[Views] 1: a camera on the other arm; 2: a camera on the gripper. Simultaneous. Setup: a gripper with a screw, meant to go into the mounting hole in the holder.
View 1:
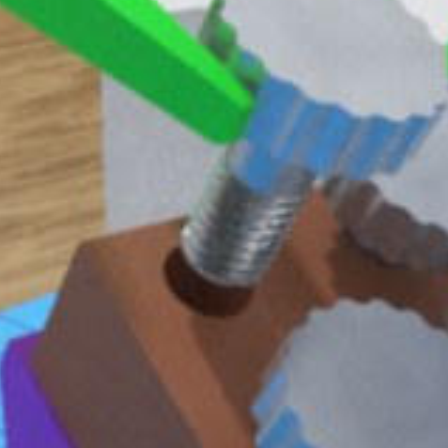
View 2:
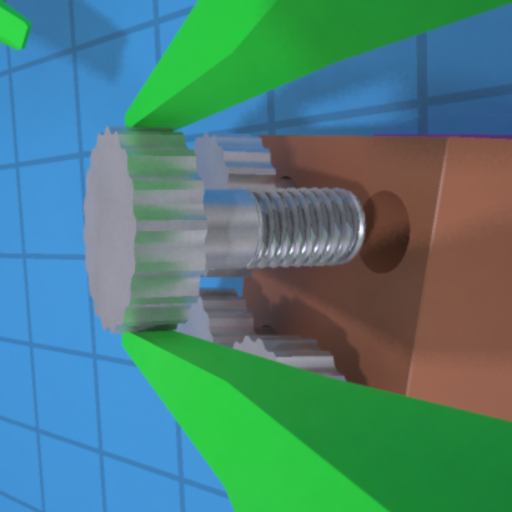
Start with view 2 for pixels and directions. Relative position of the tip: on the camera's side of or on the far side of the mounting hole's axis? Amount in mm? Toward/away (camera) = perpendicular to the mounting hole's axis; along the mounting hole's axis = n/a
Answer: 0.8 mm to the far side
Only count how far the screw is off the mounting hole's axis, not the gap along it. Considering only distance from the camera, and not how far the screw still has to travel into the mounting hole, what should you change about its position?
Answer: Move it closer to the camera
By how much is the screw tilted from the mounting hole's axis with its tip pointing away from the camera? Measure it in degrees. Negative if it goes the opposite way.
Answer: 3.1
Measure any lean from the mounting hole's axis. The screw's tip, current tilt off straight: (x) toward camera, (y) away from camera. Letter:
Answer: y
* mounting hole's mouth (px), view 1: [208, 278]
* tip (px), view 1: [223, 254]
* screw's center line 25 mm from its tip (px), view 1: [265, 172]
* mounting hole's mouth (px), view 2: [381, 232]
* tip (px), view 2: [341, 226]
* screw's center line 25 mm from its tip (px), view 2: [251, 228]
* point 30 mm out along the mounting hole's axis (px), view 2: [270, 230]
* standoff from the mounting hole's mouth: 10.5 mm
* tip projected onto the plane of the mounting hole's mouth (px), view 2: [379, 227]
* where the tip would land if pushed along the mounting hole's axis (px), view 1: [206, 283]
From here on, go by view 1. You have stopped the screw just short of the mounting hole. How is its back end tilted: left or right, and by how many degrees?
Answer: Left, 1.9°
